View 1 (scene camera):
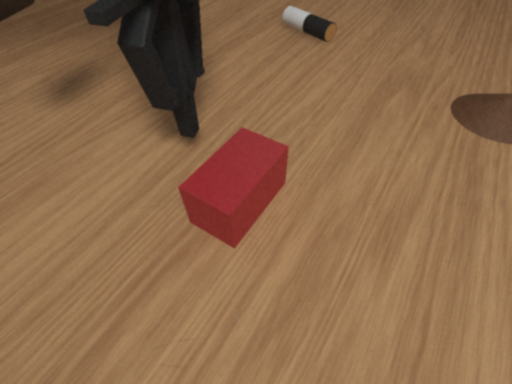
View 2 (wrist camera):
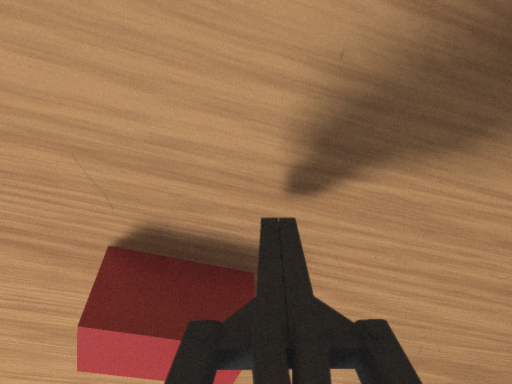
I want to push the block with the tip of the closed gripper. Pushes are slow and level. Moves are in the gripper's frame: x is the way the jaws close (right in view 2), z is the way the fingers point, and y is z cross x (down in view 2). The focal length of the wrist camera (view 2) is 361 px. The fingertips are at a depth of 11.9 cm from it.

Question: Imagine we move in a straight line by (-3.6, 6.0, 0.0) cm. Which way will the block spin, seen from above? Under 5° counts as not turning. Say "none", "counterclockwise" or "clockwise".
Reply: clockwise

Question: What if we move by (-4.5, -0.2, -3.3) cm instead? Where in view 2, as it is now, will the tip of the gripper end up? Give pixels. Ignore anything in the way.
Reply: (107, 317)

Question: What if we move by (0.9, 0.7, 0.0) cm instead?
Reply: (301, 244)

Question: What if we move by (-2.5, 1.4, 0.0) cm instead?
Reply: (205, 256)
